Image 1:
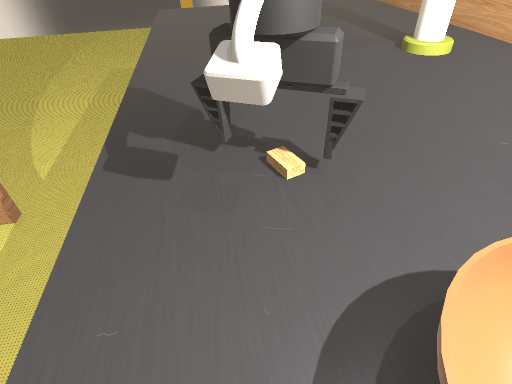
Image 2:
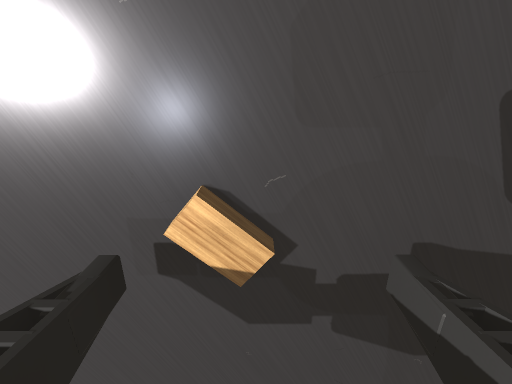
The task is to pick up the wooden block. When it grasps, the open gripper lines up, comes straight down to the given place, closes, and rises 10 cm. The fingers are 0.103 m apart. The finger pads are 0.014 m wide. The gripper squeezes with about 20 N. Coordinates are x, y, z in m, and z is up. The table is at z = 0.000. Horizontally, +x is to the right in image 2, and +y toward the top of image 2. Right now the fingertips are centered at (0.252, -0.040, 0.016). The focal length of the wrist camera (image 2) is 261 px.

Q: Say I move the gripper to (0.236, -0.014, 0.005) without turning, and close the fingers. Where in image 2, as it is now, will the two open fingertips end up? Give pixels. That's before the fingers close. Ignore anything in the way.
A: (86, 200) and (346, 200)

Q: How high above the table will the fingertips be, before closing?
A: 0.005 m

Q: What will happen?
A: It slips out as the fingers close.
